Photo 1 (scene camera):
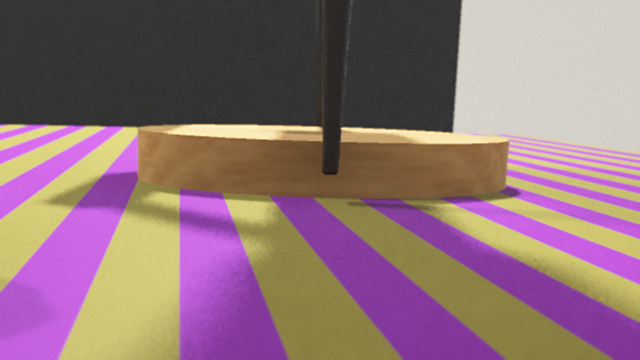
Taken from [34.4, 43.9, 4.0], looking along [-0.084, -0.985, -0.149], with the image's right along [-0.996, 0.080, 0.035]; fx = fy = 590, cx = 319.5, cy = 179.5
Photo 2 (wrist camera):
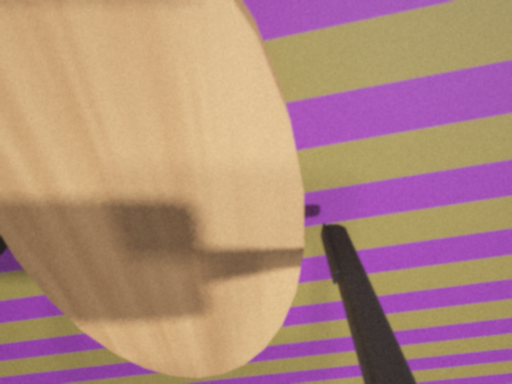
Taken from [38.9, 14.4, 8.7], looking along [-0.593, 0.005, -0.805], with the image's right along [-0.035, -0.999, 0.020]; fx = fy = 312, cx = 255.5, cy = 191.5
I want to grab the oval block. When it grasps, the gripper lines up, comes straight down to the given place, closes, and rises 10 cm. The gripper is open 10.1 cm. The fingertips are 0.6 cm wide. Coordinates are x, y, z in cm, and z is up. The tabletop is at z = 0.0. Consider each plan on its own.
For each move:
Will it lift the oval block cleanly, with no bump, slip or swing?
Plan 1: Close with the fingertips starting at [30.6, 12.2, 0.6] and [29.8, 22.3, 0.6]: Yes.
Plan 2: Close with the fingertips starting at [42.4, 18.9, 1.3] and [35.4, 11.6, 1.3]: No.
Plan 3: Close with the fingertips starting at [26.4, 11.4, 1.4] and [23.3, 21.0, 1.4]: No.
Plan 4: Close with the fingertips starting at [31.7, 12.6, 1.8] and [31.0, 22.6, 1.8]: Yes.
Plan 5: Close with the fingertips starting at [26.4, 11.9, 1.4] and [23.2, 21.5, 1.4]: No.
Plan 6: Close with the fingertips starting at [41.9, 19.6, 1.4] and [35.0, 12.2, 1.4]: No.
